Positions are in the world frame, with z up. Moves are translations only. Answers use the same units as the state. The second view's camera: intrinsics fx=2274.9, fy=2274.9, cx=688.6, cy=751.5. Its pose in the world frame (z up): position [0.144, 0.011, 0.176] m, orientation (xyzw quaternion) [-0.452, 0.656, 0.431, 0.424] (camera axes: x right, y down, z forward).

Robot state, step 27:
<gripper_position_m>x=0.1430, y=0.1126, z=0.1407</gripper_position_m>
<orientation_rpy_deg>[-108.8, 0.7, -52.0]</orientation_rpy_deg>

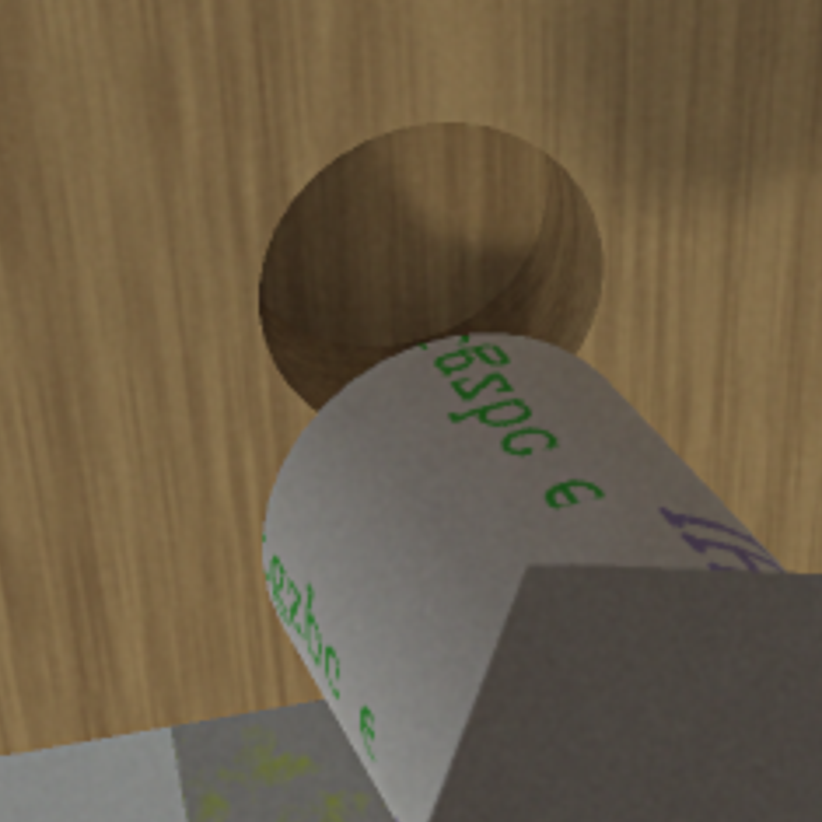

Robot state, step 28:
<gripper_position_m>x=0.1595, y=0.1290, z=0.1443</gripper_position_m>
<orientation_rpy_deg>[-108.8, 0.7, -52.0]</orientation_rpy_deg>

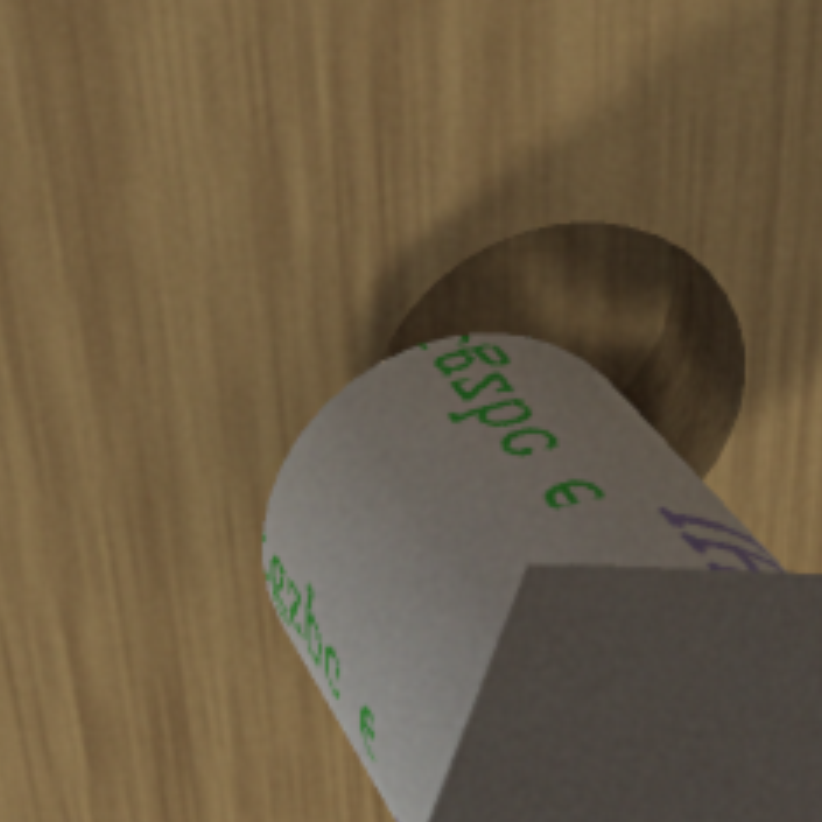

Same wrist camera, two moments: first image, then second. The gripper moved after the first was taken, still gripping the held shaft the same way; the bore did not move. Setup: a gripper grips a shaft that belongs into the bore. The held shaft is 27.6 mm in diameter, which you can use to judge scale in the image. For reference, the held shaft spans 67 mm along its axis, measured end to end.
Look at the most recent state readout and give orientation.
[-108.8, 0.7, -52.0]

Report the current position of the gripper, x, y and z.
x=0.1595, y=0.1290, z=0.1443
